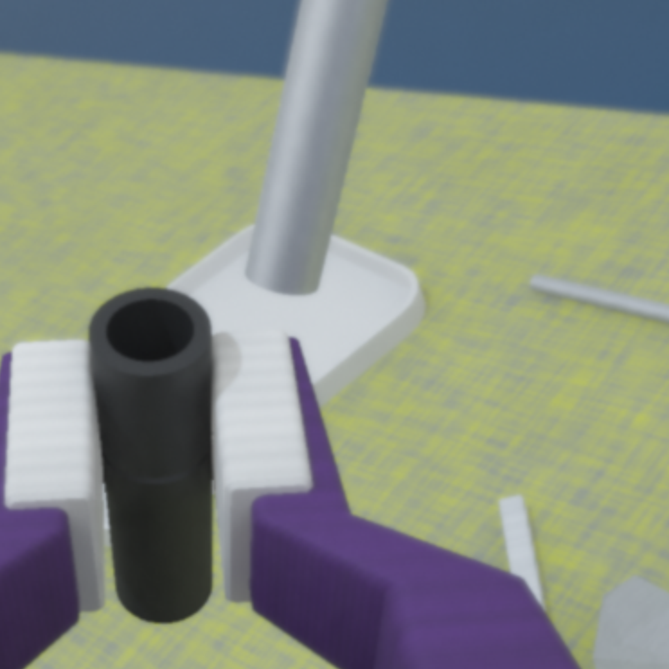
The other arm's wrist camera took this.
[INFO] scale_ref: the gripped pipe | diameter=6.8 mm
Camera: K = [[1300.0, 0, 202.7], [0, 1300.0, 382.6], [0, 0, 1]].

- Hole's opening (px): (150, 329)
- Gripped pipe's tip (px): (281, 279)
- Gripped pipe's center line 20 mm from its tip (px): (331, 57)
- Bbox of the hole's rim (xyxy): [105, 298, 194, 362]
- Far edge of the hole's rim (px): (151, 298)
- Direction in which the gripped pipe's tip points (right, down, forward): [-0.18, 0.87, 0.45]
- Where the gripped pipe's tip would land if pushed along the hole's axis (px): (279, 323)
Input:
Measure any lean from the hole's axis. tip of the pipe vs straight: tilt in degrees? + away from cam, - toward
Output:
-20.6°
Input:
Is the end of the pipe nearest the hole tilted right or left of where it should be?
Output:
left
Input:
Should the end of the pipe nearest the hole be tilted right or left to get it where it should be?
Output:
right
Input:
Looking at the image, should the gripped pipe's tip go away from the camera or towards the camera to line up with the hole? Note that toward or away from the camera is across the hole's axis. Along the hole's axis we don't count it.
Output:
Towards
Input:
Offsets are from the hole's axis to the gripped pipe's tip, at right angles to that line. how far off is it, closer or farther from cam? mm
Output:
farther, 1 mm
